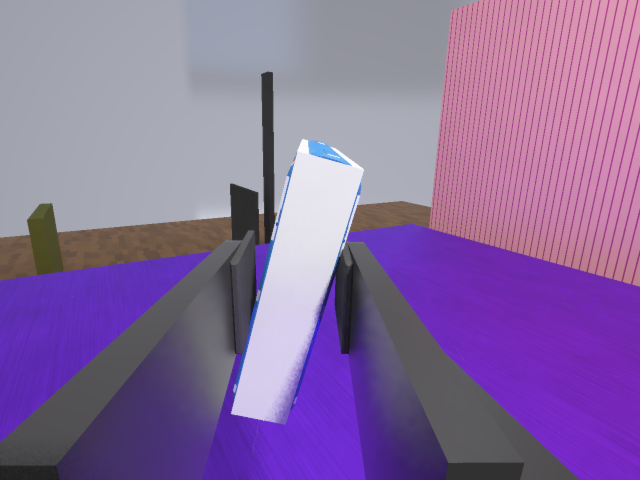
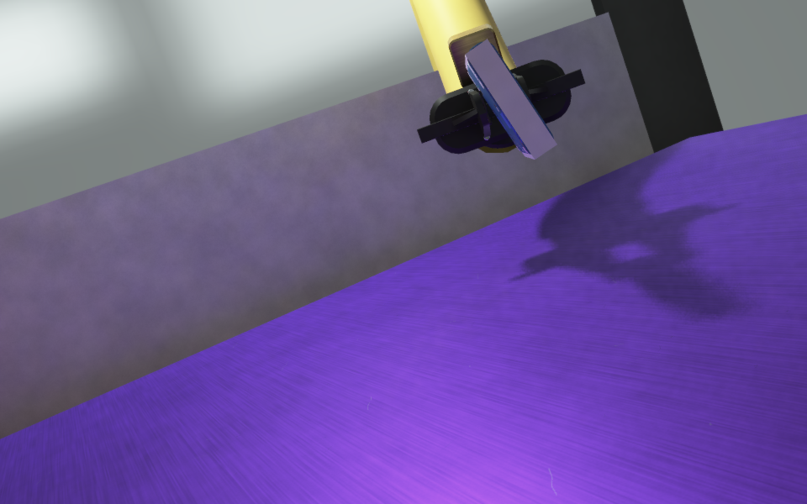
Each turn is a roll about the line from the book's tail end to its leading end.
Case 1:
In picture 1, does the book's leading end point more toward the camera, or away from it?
away
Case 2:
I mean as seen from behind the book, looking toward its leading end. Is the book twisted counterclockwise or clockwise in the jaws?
clockwise
